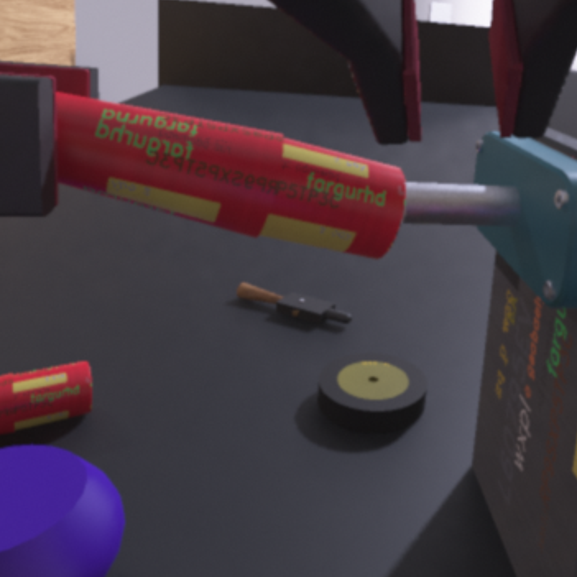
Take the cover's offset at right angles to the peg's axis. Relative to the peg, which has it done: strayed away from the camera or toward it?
toward
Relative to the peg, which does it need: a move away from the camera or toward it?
away
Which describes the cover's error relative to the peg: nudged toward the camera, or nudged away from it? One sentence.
It's nudged toward the camera.
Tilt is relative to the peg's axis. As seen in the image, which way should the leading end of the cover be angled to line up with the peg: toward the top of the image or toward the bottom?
top
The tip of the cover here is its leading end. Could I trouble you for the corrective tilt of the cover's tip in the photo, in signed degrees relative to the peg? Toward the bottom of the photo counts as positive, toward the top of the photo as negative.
-11°
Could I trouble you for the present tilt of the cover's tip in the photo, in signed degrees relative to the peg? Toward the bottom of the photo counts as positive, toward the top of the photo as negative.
+11°
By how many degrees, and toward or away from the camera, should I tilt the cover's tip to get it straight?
10 degrees, toward the camera.
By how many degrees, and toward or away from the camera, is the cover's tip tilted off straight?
10 degrees, away from the camera.
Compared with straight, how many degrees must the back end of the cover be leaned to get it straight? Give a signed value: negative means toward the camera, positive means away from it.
+10°
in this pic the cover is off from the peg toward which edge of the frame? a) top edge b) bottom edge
b
